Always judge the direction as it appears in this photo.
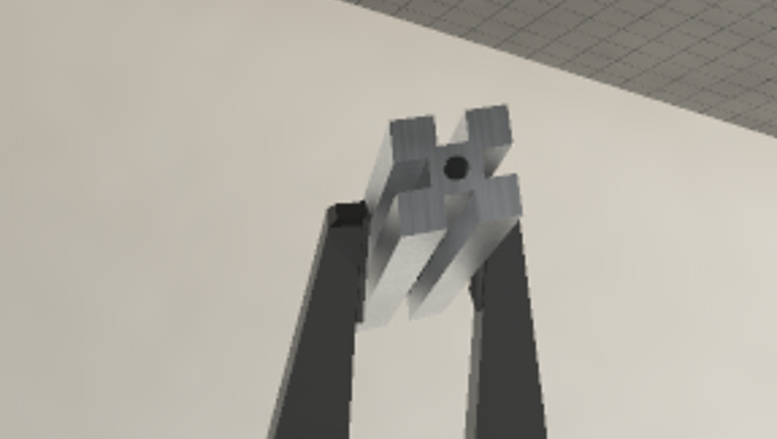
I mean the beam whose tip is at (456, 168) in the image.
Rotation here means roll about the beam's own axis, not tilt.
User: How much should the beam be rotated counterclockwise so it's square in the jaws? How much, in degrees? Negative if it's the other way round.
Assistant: -7
